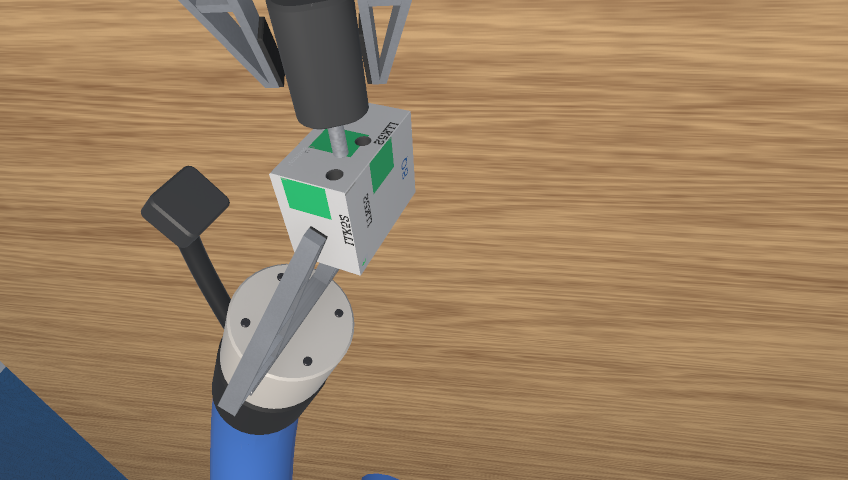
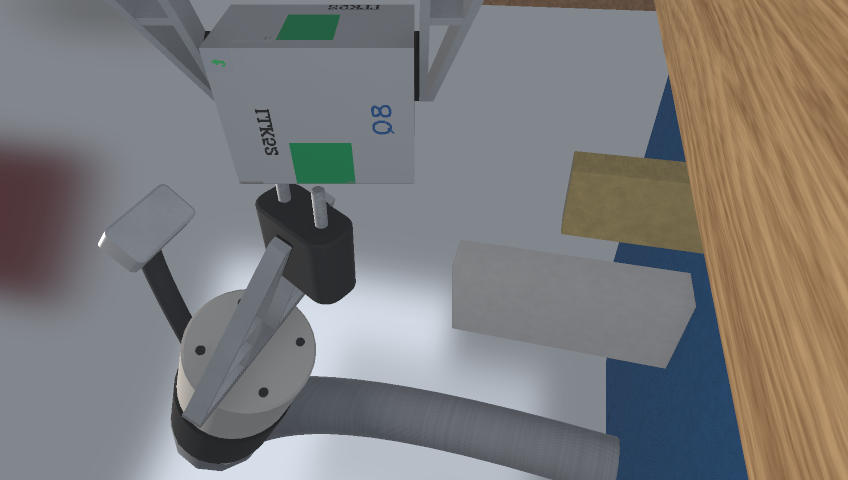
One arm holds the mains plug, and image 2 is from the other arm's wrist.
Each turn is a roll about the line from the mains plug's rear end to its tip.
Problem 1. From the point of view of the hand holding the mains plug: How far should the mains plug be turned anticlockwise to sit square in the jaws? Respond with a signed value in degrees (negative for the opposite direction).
-16.2
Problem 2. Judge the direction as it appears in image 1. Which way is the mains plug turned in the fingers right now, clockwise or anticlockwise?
anticlockwise
